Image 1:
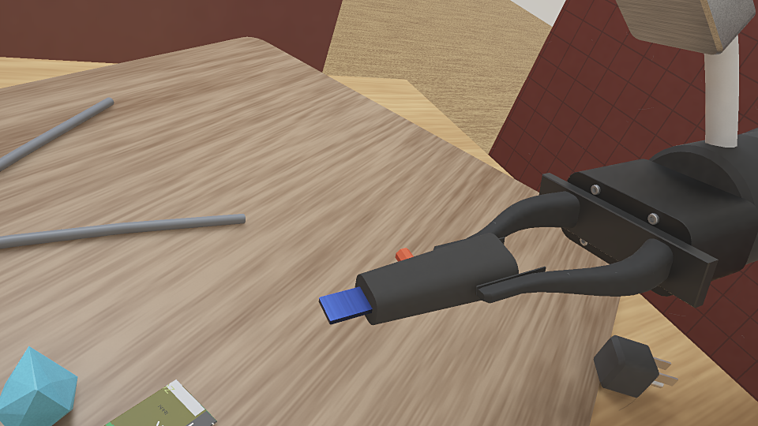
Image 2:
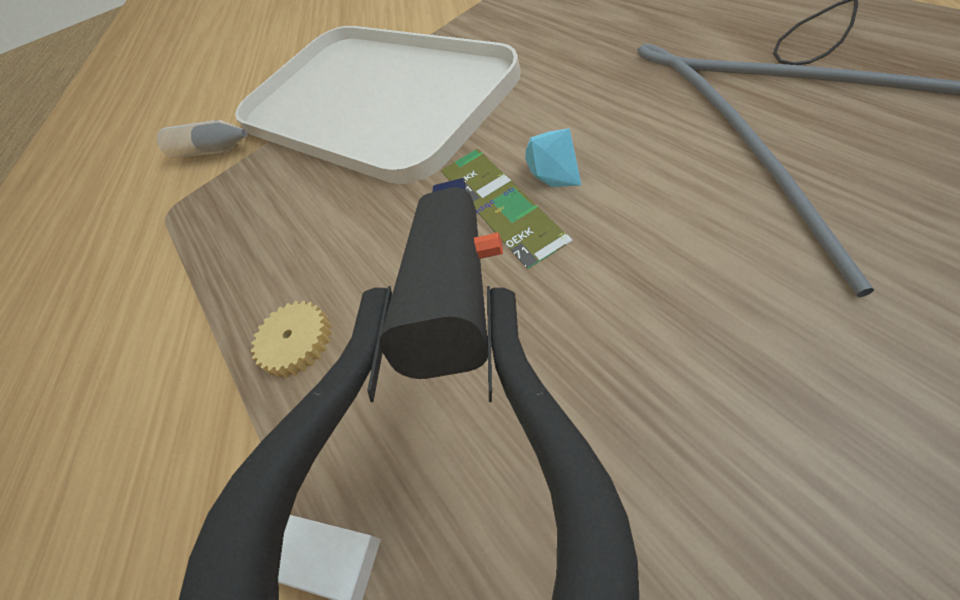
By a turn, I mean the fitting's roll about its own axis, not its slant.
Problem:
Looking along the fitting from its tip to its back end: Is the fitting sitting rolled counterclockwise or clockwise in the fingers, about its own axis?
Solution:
Clockwise
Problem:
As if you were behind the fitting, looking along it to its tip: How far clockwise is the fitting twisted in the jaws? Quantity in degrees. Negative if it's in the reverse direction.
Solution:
-15
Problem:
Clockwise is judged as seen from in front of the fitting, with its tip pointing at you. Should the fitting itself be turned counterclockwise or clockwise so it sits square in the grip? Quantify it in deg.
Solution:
Counterclockwise, 15 degrees
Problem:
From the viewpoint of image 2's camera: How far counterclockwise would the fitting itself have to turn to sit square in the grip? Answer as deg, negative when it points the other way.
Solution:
-15
